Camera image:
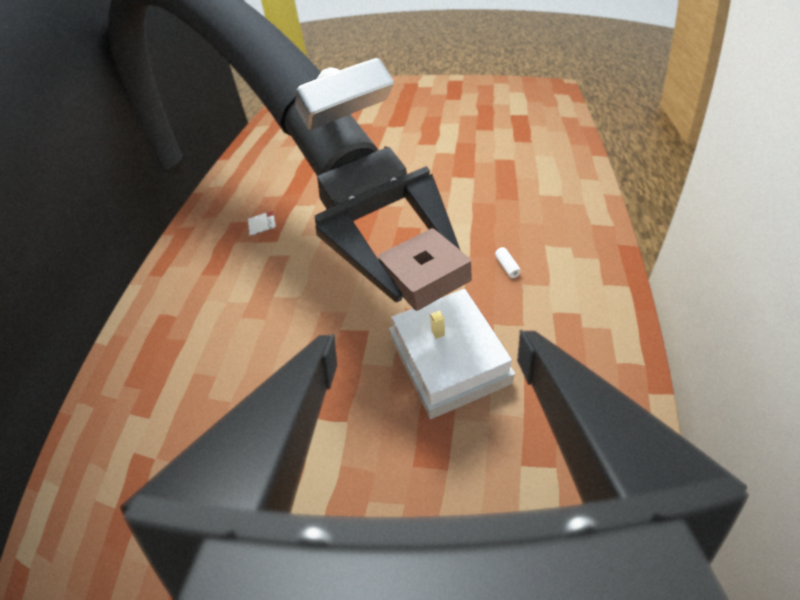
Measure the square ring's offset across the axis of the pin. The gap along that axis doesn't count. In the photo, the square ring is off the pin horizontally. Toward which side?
The left side

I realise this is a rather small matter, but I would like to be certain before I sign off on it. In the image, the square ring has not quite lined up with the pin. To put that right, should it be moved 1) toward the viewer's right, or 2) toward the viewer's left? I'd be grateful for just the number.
1

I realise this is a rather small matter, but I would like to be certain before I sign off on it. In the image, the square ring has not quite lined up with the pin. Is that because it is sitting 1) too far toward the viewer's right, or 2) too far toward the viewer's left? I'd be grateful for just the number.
2

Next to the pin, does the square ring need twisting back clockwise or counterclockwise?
clockwise

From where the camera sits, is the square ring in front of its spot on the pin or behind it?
in front

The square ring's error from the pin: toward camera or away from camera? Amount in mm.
Toward camera, 2.4 mm.

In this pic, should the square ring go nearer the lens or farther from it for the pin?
Farther

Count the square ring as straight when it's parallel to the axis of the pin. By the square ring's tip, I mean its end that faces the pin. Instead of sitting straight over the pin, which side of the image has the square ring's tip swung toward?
Right

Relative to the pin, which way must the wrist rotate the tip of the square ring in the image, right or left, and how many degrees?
Left, 2 degrees

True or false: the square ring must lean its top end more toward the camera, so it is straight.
True

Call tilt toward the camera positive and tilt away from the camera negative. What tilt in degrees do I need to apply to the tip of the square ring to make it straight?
-4°

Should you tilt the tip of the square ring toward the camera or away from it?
away
